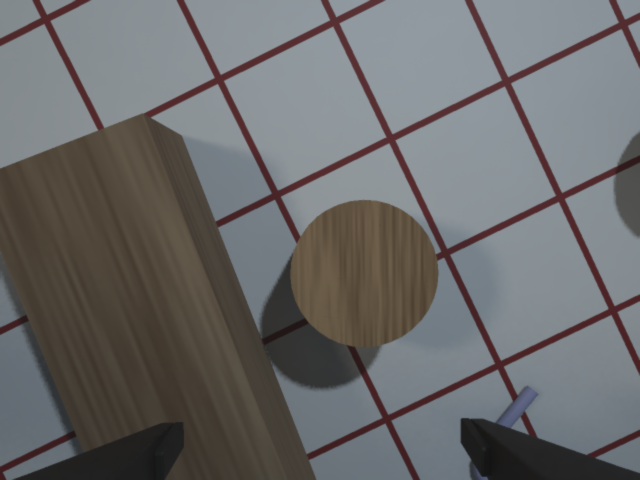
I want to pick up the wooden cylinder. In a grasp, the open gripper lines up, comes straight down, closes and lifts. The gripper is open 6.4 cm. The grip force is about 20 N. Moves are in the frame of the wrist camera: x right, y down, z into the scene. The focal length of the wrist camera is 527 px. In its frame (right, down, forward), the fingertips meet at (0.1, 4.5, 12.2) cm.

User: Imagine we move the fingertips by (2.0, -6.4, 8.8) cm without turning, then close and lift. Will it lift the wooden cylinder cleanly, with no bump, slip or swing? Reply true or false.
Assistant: false

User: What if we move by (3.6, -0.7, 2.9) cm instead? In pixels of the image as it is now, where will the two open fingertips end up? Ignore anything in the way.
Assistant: (336, 371) and (559, 368)

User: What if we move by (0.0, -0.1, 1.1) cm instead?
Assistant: (195, 413) and (448, 409)

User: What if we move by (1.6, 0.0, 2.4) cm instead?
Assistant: (263, 401) and (493, 398)

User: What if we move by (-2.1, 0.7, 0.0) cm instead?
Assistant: (93, 462) and (369, 459)

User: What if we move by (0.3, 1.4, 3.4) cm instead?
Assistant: (223, 439) and (439, 436)

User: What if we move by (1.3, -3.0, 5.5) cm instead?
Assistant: (266, 283) and (456, 280)

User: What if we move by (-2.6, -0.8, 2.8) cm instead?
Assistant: (118, 369) and (341, 366)
